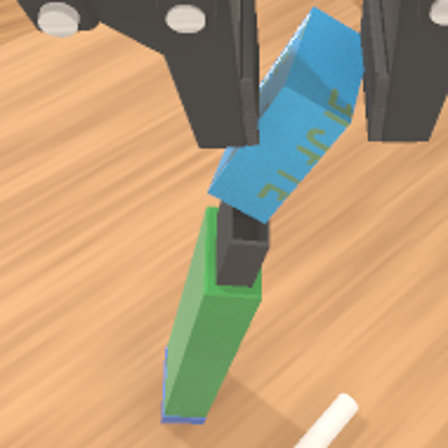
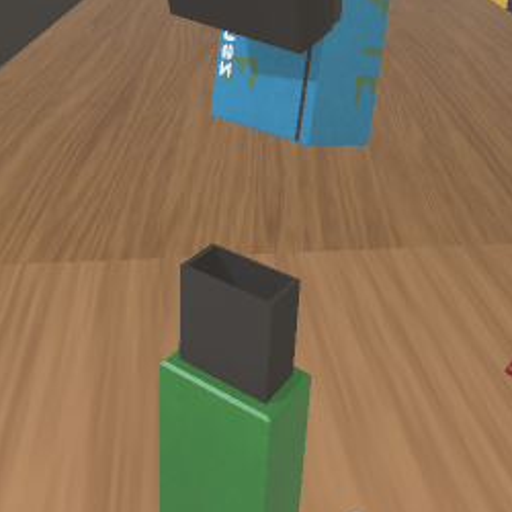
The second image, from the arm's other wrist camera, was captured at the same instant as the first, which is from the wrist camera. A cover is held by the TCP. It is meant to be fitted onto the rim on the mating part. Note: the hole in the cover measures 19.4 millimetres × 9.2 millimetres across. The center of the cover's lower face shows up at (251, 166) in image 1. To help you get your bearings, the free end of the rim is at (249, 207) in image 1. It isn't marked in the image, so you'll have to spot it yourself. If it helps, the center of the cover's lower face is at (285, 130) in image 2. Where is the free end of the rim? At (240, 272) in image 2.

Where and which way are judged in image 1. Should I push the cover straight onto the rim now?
No. Swing the cover's back end 13° to the left and 8° nearer to the camera, pivoting on its lower end. Roll it 18° anticlockwise, as seen from its back end. Move the cover 2.4 mm to the right and 11.9 mm further from the camera. Then slide it straight on.
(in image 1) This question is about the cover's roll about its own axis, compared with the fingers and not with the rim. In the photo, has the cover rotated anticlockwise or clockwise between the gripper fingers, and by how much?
It has rotated 16° clockwise between the fingers.
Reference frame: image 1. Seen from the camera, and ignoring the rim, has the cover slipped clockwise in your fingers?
Yes
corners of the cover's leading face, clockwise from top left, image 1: (239, 113), (291, 142), (264, 224), (206, 193)
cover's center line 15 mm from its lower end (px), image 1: (289, 115)
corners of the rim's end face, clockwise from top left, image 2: (180, 264), (212, 243), (300, 279), (271, 305)
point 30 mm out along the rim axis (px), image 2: (247, 108)
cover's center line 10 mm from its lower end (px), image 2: (295, 60)
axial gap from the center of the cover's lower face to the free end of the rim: 31.1 mm
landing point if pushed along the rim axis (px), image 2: (273, 312)
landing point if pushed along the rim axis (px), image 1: (223, 248)
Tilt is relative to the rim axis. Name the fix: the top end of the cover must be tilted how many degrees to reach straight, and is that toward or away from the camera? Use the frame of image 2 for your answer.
14 degrees toward the camera
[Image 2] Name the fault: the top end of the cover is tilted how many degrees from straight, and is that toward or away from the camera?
14 degrees away from the camera
